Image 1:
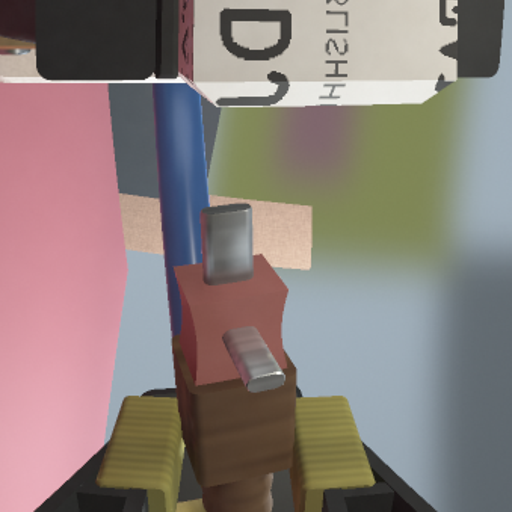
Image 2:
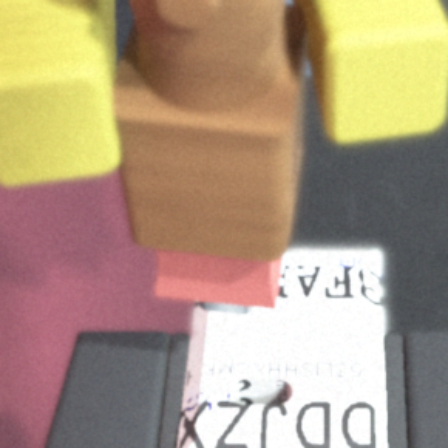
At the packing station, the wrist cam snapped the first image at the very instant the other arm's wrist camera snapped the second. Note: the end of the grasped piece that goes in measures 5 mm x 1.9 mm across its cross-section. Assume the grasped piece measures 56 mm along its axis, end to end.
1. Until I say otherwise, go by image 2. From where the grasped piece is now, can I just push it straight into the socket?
Not yet. Tilt the grasped piece's back end 2° left and 6° away from the camera, pivoting on its tip. Twist it 5° counterclockwise, as seen from its back end. Shift the grasped piece 2.2 mm right and 2.2 mm toward the camera. Then slide it straight in.
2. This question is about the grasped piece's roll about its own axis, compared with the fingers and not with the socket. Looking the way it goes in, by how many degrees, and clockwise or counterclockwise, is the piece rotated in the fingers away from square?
It's rotated 16° clockwise away from square.
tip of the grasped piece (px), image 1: (226, 208)
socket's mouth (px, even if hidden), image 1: (250, 86)
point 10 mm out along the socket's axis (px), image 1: (249, 190)
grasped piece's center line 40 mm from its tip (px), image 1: (236, 493)
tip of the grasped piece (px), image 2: (226, 303)
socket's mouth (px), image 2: (261, 389)
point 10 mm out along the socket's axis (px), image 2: (255, 329)
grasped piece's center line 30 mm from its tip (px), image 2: (212, 69)
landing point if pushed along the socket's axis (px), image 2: (235, 372)
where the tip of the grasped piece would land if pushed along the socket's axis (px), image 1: (227, 88)
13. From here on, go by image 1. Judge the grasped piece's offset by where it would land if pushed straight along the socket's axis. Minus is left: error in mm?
-2.1 mm
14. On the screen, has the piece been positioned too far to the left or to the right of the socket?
It has been positioned too far to the left.
